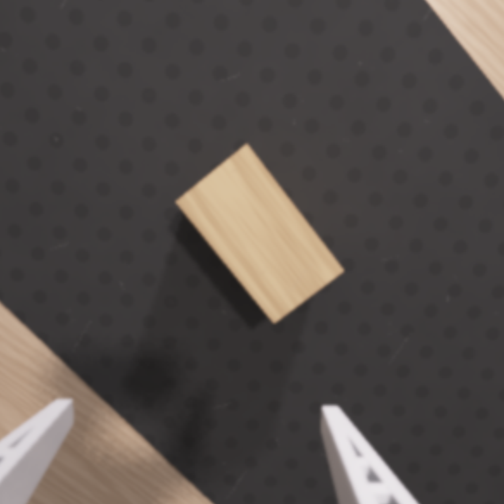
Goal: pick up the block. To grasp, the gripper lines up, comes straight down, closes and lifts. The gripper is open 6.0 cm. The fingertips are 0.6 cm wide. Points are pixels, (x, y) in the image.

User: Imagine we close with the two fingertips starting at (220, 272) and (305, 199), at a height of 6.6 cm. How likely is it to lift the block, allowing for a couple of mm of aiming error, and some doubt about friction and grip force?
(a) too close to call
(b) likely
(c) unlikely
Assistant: a
